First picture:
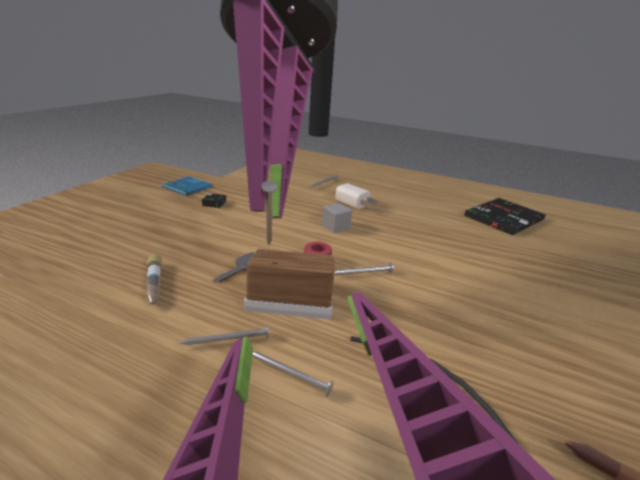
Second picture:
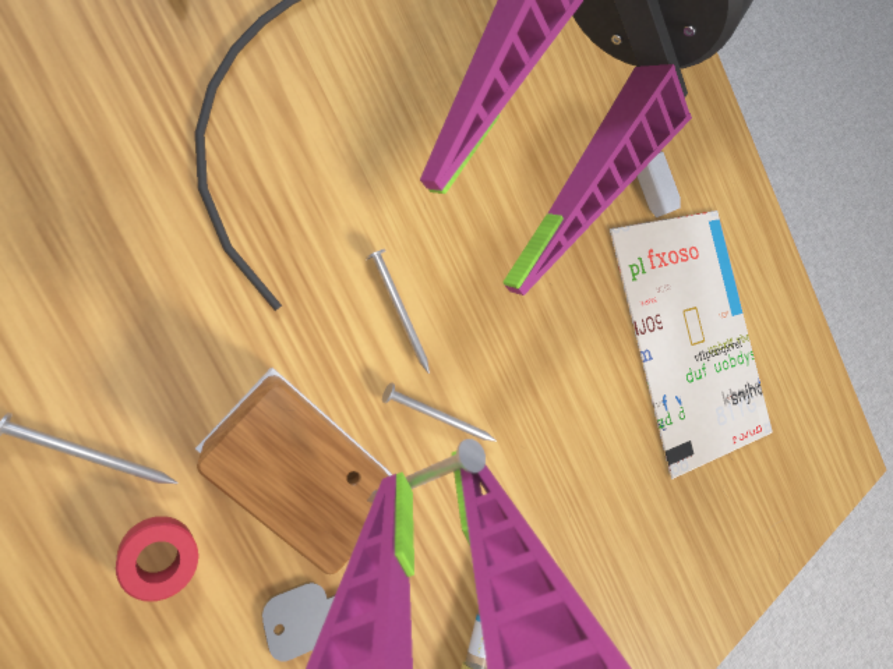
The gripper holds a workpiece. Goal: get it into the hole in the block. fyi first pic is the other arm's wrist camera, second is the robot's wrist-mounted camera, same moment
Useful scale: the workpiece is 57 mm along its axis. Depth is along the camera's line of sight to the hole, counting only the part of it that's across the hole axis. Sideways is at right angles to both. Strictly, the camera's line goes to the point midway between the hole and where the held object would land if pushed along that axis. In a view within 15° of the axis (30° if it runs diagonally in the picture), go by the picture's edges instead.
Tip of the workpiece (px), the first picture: x=269, y=245
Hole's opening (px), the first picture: x=274, y=262
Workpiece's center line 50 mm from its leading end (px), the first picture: x=269, y=194
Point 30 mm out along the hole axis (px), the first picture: x=277, y=222
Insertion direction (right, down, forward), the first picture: [-0.07, 0.96, 0.27]
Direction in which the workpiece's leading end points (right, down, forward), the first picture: [-0.08, 0.64, 0.76]
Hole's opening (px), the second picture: x=353, y=478
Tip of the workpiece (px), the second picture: x=367, y=500
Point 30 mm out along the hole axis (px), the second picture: x=369, y=504
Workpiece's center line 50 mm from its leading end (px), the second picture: x=456, y=462
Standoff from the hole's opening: 12 mm
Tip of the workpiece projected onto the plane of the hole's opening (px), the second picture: x=360, y=490
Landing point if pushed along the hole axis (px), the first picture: x=268, y=261
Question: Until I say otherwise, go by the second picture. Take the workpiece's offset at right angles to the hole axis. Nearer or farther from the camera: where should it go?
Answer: nearer
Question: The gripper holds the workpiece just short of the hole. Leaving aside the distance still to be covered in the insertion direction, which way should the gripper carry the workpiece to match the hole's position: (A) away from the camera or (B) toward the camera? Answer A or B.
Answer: B
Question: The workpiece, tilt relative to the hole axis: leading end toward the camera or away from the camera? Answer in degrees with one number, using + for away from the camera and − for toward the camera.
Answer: +14
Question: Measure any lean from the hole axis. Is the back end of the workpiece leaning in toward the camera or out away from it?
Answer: toward
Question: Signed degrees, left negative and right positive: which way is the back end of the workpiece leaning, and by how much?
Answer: +31°
